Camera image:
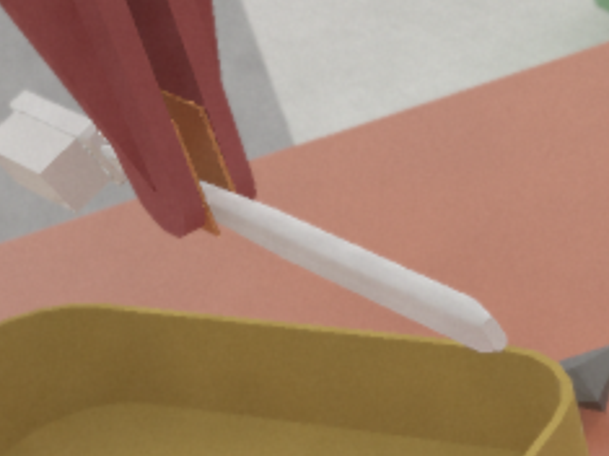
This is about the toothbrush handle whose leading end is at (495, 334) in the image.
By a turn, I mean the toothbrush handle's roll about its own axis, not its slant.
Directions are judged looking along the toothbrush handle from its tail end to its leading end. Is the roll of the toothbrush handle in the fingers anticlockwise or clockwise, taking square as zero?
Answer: clockwise
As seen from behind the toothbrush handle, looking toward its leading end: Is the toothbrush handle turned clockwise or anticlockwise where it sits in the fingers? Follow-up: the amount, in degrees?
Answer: 18.7 deg clockwise
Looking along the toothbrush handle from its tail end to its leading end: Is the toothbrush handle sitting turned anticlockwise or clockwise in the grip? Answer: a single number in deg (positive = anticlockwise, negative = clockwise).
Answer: -18.7
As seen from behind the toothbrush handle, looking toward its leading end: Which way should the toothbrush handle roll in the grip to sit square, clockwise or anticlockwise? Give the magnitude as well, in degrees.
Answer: 18.7 deg anticlockwise
